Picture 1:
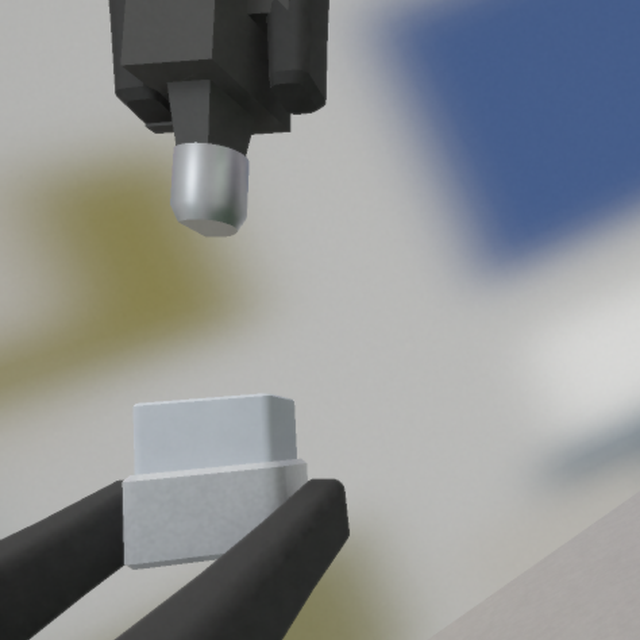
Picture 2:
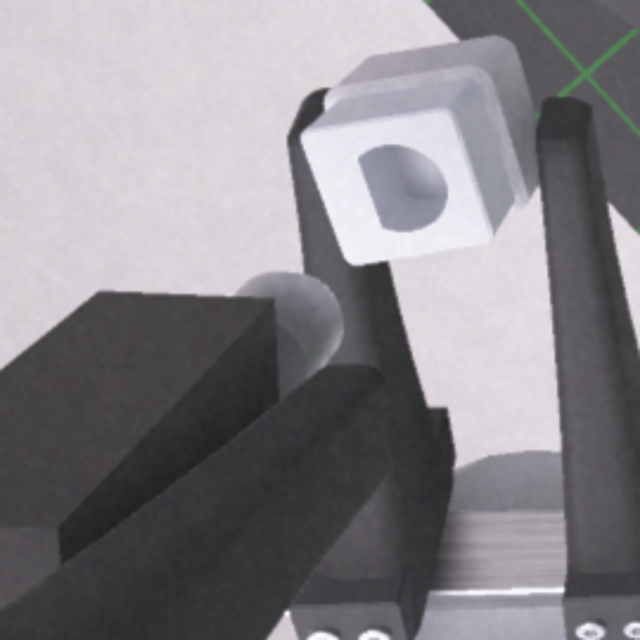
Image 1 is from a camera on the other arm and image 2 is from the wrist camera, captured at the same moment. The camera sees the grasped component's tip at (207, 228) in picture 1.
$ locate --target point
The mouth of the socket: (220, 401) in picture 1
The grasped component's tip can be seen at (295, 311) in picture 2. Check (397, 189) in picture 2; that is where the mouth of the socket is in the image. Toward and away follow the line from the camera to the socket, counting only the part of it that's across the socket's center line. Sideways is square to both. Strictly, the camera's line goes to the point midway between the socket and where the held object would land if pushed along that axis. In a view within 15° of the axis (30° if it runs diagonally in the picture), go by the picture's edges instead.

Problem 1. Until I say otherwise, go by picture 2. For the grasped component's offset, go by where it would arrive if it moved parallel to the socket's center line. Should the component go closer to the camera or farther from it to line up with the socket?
Closer

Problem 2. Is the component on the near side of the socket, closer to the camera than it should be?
No

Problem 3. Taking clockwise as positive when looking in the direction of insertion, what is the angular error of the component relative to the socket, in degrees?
14.8°

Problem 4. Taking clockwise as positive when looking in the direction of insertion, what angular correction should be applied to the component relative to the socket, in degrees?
-14.8°

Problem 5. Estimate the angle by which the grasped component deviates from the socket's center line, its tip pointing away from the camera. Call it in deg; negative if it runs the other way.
5.1

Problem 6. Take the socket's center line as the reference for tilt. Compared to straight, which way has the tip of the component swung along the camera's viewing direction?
Away from the camera

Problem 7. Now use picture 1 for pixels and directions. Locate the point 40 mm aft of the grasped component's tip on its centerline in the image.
(218, 11)

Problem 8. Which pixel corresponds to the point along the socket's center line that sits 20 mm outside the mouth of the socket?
(215, 280)

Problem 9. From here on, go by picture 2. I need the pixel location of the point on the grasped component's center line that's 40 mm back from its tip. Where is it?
(93, 536)

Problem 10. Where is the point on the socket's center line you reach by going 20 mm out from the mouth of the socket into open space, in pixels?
(334, 266)

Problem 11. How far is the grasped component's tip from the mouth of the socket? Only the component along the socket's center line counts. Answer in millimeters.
28.7 mm

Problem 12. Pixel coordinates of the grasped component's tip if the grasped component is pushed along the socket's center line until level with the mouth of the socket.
(392, 193)

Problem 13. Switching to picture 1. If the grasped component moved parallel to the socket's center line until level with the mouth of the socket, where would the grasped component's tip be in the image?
(213, 401)

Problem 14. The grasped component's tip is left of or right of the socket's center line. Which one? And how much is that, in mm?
left, 1.0 mm

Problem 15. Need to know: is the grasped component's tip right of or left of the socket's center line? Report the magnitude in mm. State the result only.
left, 1.0 mm
